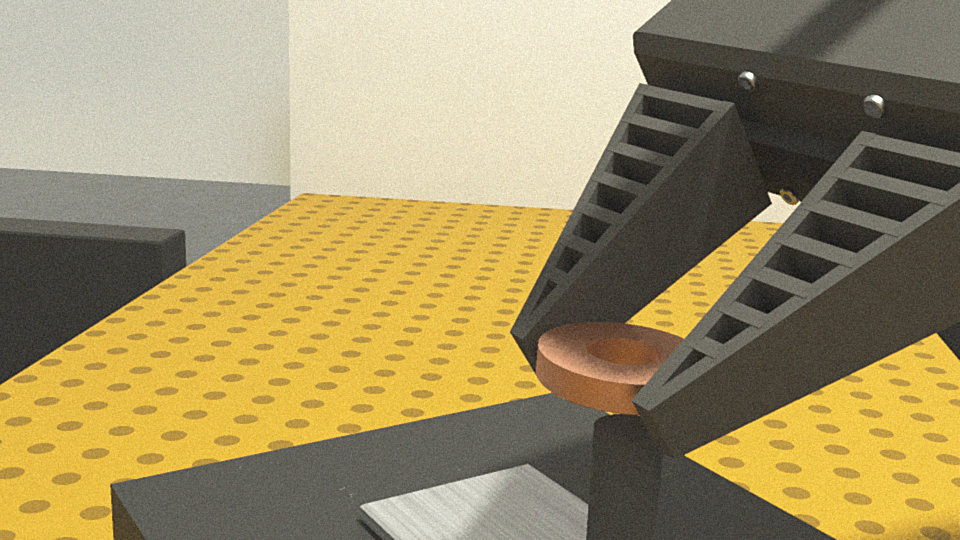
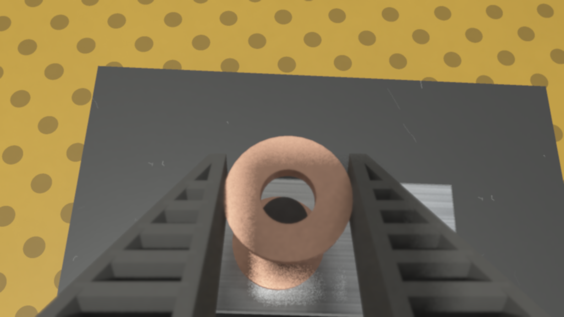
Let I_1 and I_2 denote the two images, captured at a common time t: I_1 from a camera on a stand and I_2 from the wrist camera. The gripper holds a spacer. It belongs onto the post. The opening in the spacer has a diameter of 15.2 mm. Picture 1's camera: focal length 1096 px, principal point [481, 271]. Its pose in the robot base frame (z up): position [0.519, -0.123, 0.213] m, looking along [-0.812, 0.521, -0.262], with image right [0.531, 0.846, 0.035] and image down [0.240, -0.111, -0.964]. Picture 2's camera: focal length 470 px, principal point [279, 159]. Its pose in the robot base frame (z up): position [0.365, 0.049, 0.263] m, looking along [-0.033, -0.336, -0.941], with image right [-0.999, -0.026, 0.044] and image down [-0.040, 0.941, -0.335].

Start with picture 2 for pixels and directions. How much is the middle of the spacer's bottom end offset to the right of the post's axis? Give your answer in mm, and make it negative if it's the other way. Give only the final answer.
+1
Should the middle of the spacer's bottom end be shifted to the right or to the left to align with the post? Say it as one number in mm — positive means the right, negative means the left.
-1
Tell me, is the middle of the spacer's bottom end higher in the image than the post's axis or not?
yes
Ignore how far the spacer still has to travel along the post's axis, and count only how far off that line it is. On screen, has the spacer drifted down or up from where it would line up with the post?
Up
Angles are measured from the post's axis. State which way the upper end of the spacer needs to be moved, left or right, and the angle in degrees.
Right, 2.5 degrees
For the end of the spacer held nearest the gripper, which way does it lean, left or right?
left
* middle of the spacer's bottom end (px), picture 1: [620, 380]
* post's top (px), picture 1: [629, 427]
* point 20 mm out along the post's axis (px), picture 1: [636, 336]
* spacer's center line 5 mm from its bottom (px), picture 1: [622, 357]
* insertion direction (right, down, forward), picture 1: [-0.04, 0.96, 0.26]
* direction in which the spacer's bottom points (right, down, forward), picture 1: [-0.07, 0.95, 0.29]
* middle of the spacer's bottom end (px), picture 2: [287, 201]
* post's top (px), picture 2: [283, 220]
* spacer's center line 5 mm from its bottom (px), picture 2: [288, 197]
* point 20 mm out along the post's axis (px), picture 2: [287, 204]
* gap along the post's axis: 11 mm
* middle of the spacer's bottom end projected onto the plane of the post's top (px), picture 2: [285, 210]
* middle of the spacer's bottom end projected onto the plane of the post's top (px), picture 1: [616, 429]
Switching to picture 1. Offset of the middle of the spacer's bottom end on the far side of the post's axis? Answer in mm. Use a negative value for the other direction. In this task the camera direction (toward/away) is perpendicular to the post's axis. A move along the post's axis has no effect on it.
-2
